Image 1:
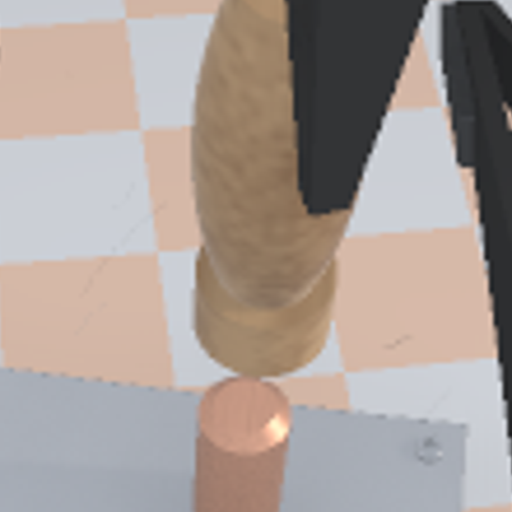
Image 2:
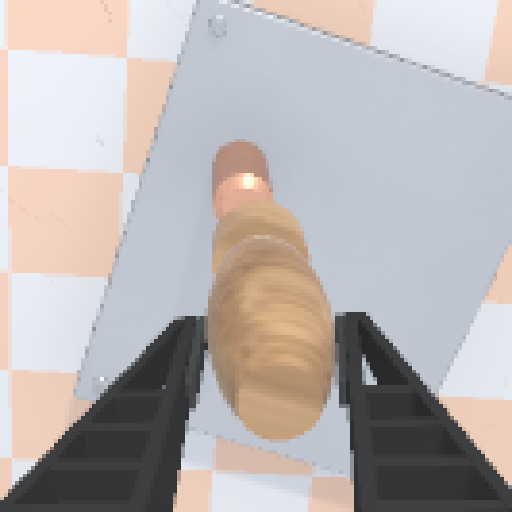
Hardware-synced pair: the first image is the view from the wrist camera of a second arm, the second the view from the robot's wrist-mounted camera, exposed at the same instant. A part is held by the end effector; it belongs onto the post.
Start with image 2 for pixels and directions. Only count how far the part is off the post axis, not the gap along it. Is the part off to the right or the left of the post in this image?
The right
